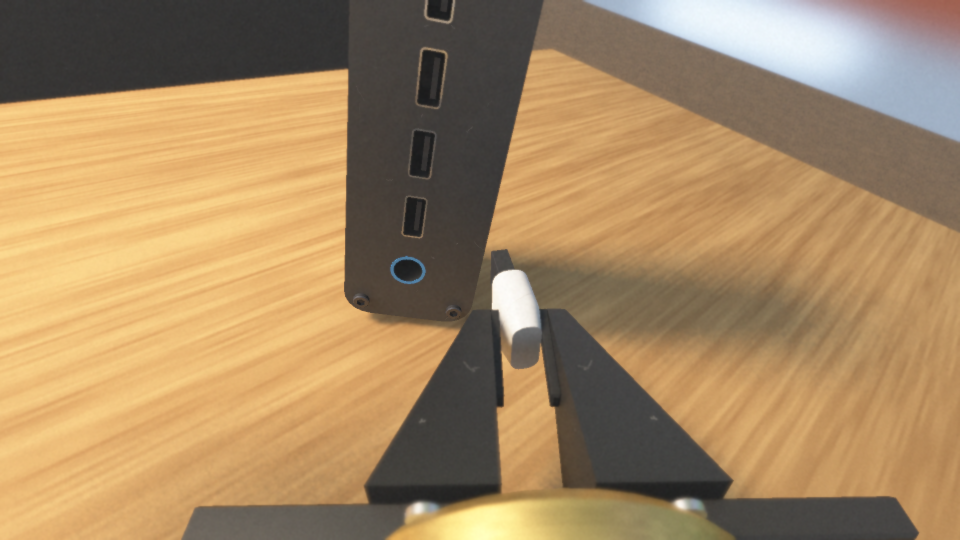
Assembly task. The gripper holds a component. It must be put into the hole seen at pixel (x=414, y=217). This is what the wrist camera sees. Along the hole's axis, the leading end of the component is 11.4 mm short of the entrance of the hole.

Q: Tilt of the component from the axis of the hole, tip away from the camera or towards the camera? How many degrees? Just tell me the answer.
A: 1.5° towards
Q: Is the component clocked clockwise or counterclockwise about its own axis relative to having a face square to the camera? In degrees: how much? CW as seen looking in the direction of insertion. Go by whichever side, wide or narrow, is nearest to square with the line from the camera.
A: 15.1° clockwise
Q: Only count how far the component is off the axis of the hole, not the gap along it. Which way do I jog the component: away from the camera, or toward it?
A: toward
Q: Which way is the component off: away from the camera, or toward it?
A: away
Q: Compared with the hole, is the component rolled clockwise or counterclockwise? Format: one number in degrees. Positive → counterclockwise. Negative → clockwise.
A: 10.6
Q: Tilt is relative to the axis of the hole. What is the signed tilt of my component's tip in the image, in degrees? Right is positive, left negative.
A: -10.1°
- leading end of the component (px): (498, 266)
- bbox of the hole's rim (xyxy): [402, 196, 426, 237]
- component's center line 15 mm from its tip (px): (511, 304)
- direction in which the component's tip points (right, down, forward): [-0.19, -0.65, 0.74]
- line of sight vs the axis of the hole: 33.7°
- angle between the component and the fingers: 10.2°
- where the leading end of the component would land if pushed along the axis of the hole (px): (497, 241)
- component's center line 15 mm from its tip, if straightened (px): (501, 303)
